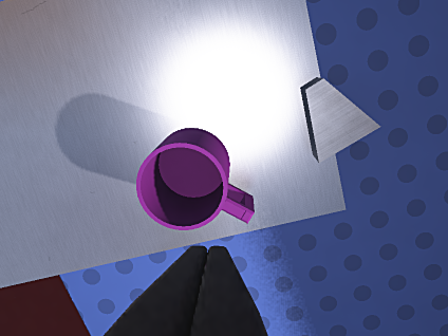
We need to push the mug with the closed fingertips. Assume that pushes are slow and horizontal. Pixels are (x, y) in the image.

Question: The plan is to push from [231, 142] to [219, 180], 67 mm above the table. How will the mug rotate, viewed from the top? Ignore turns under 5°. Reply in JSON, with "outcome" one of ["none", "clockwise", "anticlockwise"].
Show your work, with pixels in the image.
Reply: In the image, it goes mostly down.
The center of mass is at [194, 176]. Projected to the push's height, it's at [190, 187].
The push's line passes right of the center of mass.
Pushing down, right of the center of mass, turns it clockwise.
Answer: {"outcome": "clockwise"}
